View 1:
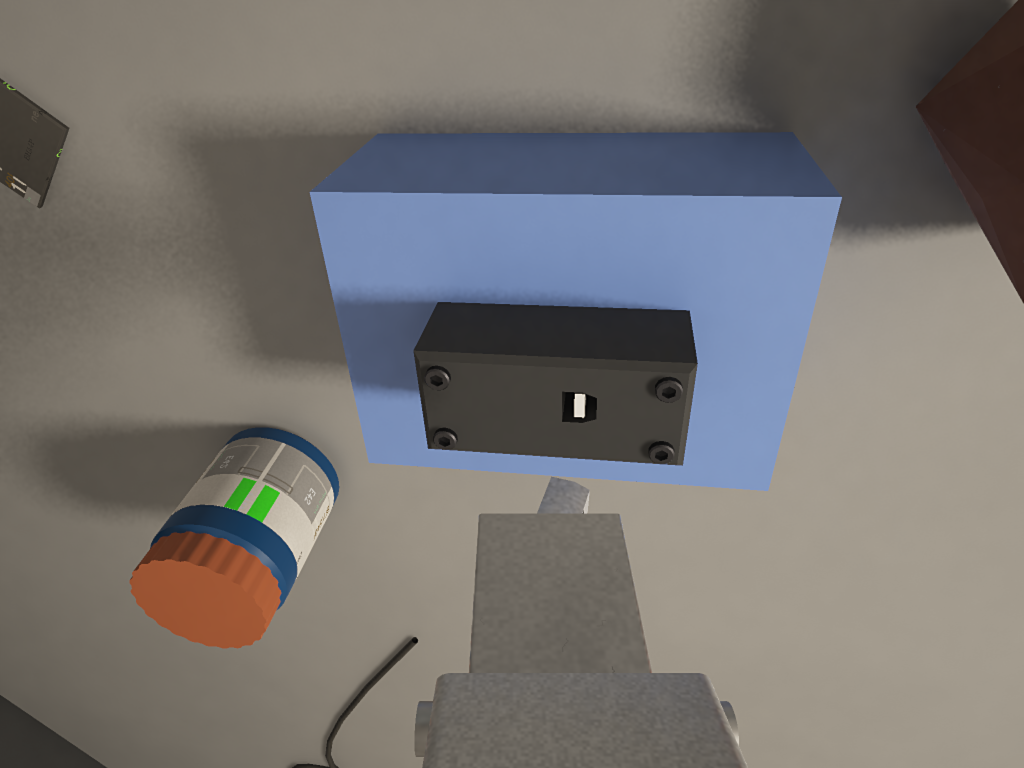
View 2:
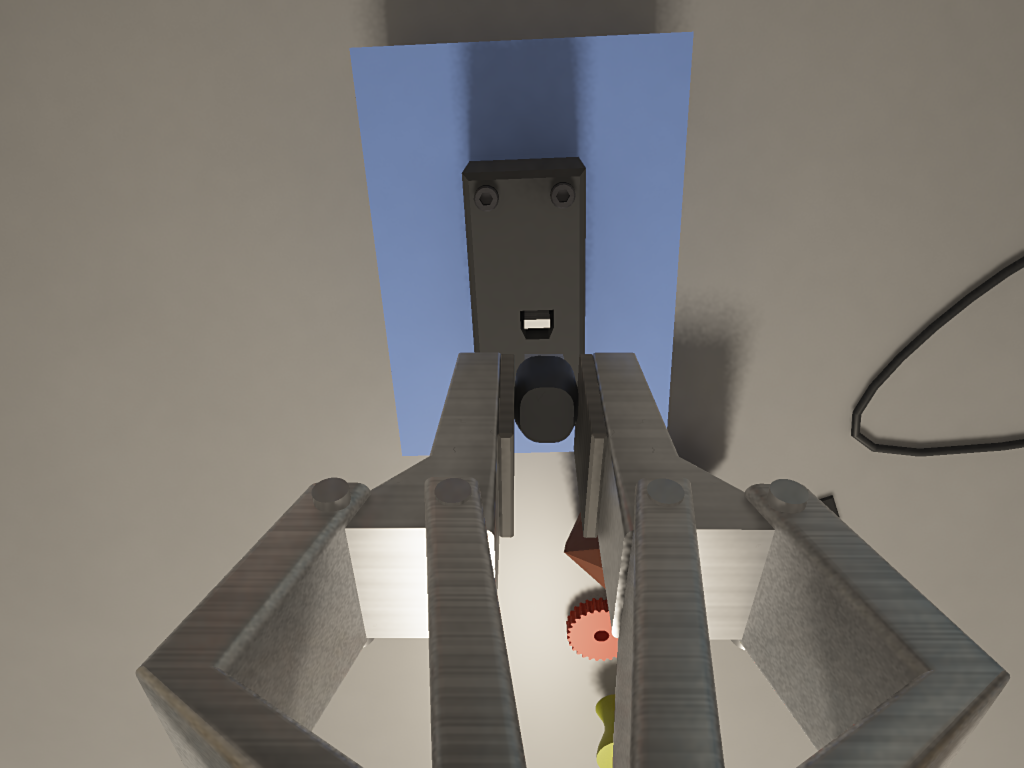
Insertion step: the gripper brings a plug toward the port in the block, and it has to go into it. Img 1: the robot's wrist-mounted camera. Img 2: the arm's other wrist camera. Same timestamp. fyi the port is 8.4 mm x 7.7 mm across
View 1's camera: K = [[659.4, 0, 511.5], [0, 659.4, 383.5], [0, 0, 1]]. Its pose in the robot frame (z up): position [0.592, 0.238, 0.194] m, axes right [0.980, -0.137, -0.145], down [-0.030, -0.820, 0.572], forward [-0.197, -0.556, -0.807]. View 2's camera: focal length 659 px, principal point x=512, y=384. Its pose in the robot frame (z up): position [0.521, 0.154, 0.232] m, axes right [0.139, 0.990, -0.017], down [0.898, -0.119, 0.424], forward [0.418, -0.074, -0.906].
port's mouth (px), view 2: x=537, y=324
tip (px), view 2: x=543, y=370
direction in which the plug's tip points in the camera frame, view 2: [0.03, -0.27, 0.96]
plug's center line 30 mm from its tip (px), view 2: x=546, y=414
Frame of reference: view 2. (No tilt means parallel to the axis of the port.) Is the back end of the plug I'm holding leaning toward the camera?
Yes.
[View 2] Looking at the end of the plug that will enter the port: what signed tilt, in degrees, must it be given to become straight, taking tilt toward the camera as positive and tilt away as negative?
10°
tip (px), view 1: x=569, y=495
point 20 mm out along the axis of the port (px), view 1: x=572, y=468
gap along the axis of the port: 28.3 mm
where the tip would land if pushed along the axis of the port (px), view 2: x=540, y=324
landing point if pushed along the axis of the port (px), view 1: x=579, y=404
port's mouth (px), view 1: x=579, y=407
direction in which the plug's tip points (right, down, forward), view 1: [0.31, -0.56, 0.77]
